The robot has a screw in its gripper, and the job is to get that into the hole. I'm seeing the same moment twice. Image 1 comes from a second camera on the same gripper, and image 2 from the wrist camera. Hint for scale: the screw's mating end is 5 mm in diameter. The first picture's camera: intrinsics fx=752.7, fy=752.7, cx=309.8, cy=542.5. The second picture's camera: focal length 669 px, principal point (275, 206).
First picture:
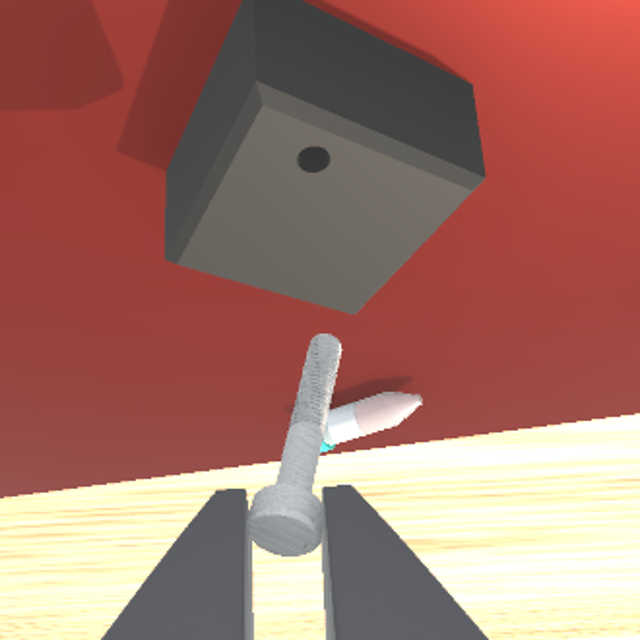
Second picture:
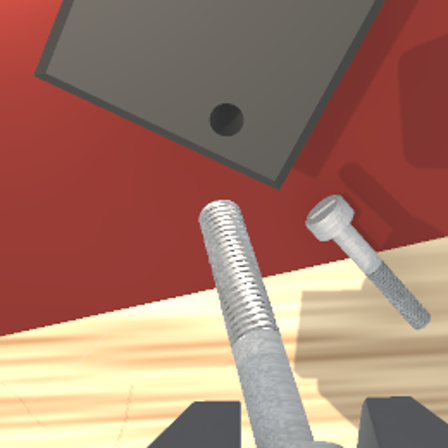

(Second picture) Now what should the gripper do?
Swing the screw's back end 13.5 deg to the left and 17.3 deg toward the viewer, pivoting on its tip. Move the screw 0.10 cm toward the viewer. Then slide it straight in.
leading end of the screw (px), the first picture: (325, 346)
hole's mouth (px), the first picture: (313, 159)
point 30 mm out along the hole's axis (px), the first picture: (322, 314)
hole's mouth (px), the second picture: (226, 120)
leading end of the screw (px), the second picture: (219, 215)
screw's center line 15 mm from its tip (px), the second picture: (248, 314)
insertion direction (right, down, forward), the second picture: [-0.05, -0.39, 0.92]
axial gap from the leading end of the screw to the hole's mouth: 3.62 cm
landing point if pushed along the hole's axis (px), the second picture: (226, 125)
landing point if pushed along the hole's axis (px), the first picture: (314, 155)
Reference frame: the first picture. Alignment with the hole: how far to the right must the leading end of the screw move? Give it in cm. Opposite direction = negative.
-0.02
